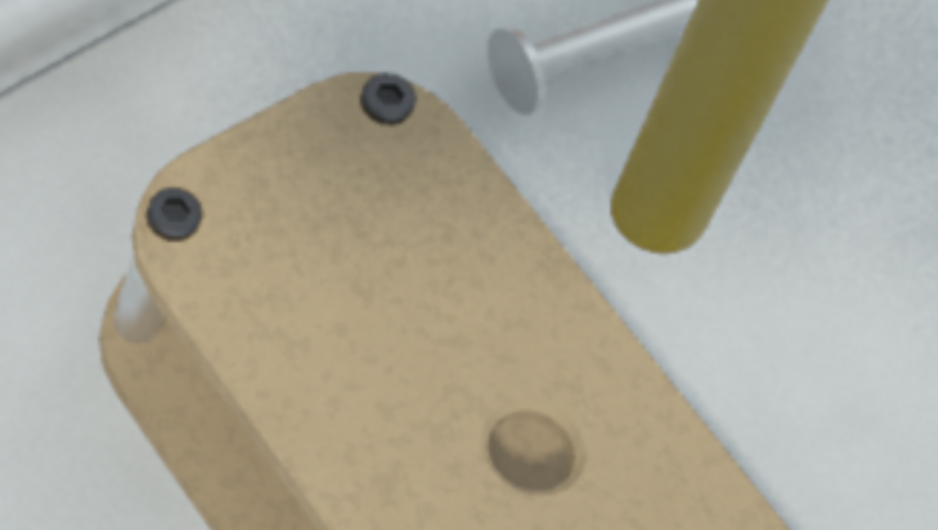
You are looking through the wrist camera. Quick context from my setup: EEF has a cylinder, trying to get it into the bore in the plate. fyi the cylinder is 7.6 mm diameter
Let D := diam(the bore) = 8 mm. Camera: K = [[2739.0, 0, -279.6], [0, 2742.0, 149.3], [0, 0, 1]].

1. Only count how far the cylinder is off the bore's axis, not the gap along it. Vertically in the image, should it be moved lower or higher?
Lower

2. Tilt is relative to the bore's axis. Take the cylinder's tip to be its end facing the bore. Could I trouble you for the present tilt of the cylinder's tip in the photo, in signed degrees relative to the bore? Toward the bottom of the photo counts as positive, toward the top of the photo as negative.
-3.3°

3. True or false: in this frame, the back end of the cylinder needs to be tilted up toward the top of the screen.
True

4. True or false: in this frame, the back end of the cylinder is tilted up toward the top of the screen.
False

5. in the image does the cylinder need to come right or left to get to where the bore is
right

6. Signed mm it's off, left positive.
1 mm

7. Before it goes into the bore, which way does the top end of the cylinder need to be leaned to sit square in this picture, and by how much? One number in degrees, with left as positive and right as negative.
-7.2°

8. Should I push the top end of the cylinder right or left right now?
Right
